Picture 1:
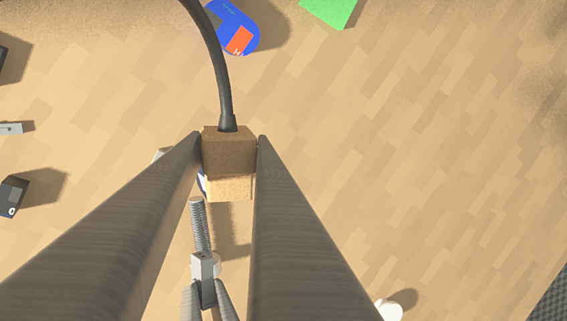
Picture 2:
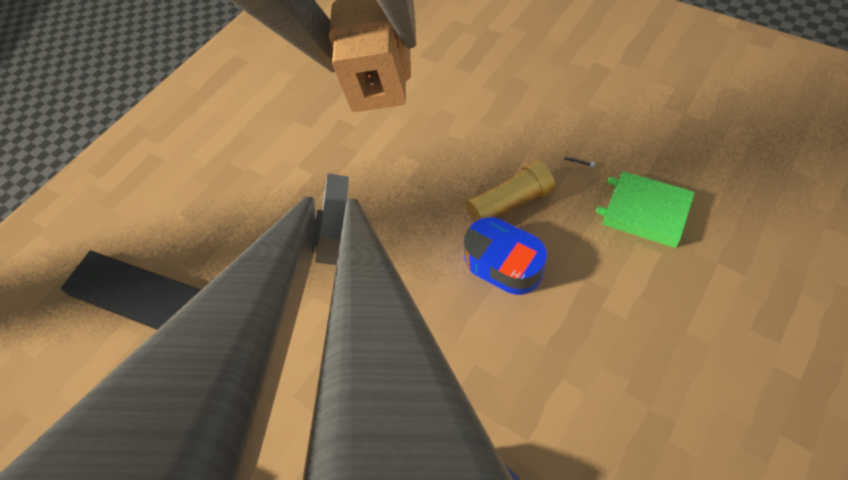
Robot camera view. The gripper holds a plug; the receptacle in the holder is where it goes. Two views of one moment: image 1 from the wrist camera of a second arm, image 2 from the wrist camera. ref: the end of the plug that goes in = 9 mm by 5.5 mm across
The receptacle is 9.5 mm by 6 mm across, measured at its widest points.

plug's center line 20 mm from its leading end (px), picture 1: (203, 300)
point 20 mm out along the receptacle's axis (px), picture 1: (227, 239)
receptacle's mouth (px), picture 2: (370, 84)
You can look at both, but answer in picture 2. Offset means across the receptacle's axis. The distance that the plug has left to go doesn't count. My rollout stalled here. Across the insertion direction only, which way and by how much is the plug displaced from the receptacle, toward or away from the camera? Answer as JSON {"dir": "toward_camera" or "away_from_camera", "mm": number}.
{"dir": "away_from_camera", "mm": 8}
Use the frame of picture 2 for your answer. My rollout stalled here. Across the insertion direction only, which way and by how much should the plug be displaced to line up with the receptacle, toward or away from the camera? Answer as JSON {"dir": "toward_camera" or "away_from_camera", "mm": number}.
{"dir": "toward_camera", "mm": 8}
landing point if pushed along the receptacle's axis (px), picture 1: (200, 188)
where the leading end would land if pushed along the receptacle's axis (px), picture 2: (341, 103)
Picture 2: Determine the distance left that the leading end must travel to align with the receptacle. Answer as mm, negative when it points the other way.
-8
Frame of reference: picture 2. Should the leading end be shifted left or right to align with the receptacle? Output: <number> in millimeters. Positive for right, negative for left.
8
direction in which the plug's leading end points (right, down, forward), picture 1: [0.00, -0.99, -0.16]
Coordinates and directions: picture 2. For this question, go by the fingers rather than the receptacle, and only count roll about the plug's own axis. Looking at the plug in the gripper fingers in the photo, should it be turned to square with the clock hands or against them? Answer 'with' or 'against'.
against
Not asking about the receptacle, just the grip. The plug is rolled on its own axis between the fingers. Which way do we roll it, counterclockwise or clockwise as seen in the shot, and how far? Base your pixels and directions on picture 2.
Counterclockwise, 8°
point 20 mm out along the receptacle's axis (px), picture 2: (368, 140)
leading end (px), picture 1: (201, 255)
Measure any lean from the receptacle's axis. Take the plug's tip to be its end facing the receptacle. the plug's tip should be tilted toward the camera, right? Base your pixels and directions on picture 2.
yes
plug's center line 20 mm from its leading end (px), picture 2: (330, 247)
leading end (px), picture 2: (336, 185)
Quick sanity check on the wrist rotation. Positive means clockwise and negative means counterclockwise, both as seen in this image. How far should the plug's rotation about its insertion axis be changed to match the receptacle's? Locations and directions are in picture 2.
-24°
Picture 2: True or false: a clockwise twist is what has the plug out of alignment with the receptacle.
True
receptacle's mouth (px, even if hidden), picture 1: (227, 192)
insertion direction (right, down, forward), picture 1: [0.04, -0.96, -0.26]
